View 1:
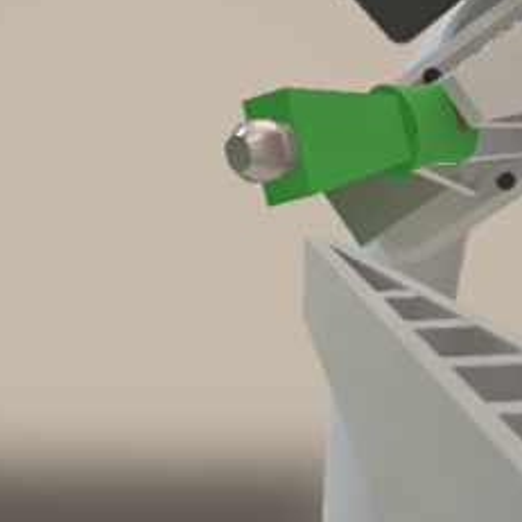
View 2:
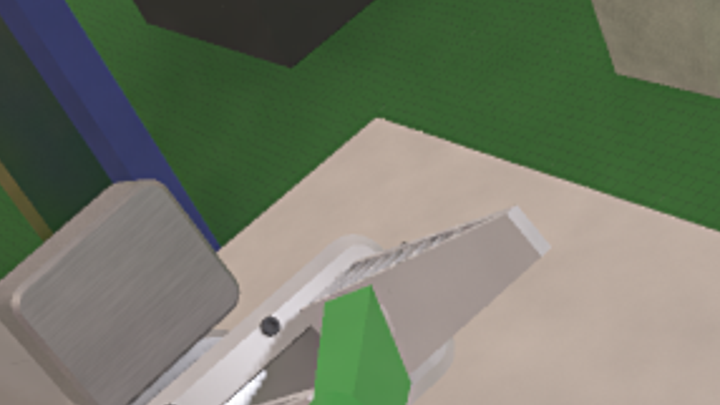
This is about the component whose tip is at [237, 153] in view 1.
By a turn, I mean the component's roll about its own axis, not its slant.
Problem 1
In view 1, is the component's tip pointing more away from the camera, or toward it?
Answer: toward
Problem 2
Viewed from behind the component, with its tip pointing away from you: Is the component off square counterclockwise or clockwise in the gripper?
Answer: counterclockwise
